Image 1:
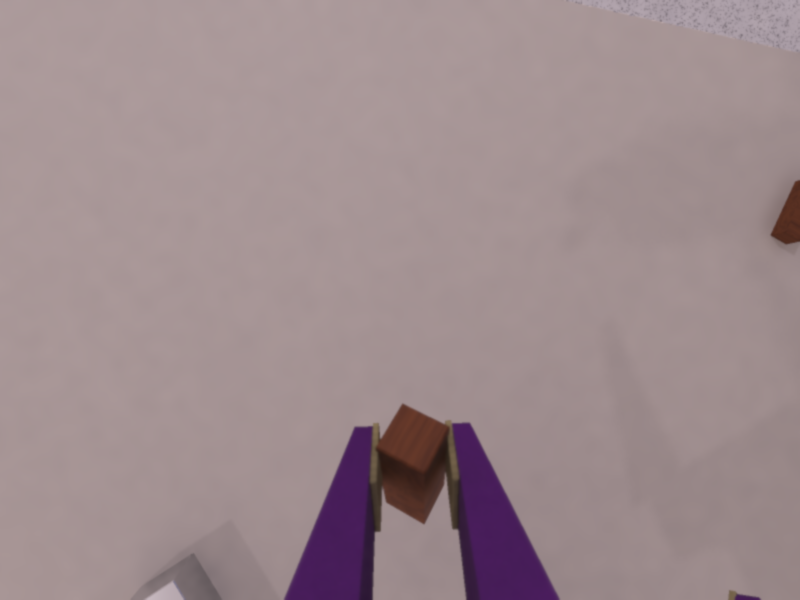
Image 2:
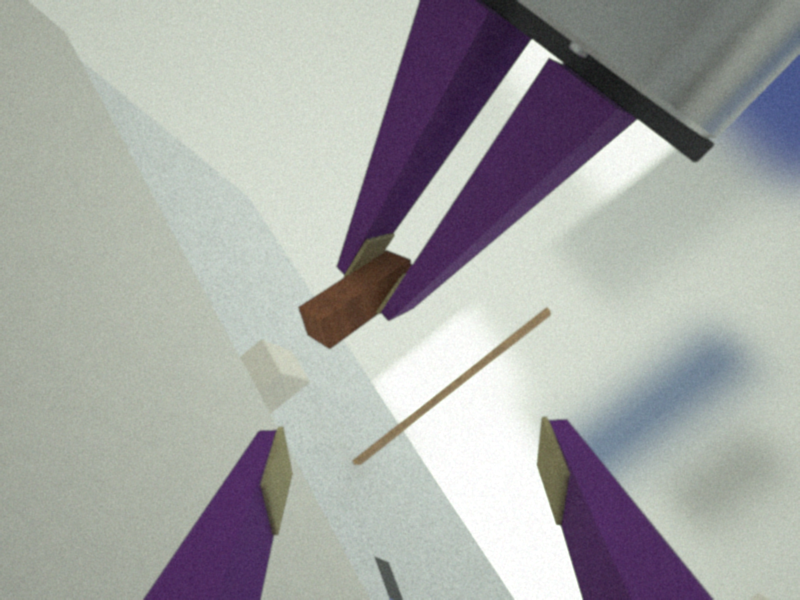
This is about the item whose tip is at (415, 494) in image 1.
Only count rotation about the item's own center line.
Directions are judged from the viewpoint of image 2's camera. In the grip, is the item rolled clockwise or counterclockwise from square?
Counterclockwise
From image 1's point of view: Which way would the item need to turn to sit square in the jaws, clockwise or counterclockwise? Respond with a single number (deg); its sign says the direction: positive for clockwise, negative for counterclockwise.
-31
